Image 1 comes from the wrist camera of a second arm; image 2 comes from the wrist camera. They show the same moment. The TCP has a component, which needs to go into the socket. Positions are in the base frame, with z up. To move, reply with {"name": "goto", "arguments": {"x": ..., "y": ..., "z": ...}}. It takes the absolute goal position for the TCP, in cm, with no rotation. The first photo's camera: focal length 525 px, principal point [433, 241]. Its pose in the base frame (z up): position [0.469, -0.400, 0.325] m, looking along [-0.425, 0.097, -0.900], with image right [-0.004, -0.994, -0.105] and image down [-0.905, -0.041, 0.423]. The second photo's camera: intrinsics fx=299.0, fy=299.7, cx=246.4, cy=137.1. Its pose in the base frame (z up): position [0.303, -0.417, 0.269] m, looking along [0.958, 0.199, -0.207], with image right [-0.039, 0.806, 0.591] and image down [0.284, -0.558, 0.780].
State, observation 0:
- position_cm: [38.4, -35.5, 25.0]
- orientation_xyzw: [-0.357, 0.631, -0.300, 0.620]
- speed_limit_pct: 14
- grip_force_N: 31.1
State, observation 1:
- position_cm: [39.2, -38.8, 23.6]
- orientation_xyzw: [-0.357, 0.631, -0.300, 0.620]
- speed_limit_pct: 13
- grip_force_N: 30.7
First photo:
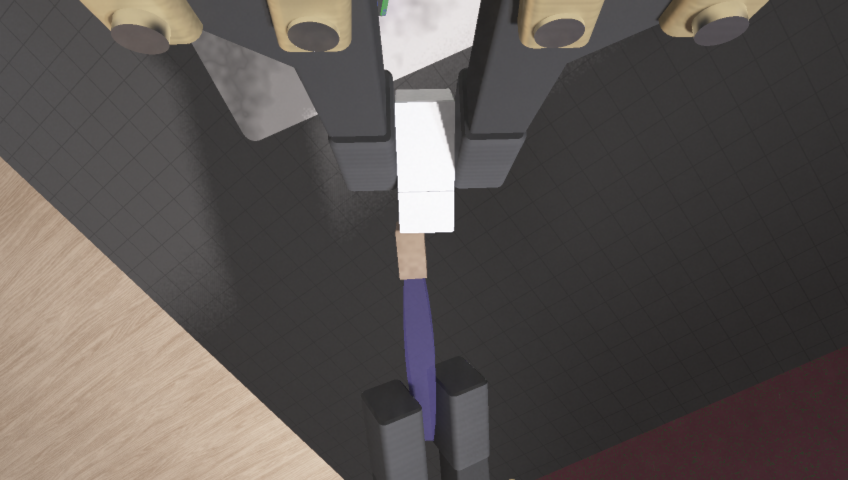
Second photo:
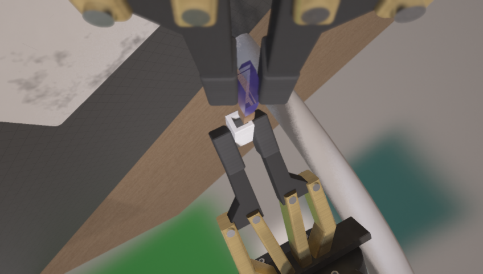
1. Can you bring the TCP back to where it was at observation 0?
{"name": "goto", "arguments": {"x": 38.4, "y": -35.5, "z": 25.0}}
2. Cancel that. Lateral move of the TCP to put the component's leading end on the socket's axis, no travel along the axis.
{"name": "goto", "arguments": {"x": 39.2, "y": -39.1, "z": 23.5}}
